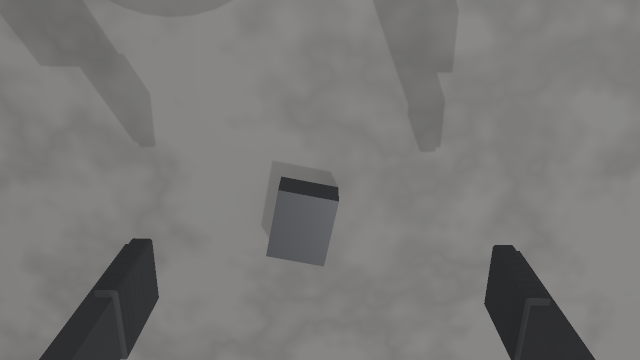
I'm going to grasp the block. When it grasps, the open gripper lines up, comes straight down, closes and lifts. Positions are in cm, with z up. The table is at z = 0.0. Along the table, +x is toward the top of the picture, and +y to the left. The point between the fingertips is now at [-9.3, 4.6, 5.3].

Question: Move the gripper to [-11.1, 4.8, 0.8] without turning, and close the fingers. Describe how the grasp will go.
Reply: It's held firmly, and lifts cleanly.

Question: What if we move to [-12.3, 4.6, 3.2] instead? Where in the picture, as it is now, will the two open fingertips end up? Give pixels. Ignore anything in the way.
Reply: [186, 317] and [458, 322]

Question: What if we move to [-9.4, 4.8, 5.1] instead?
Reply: [151, 267] and [477, 273]
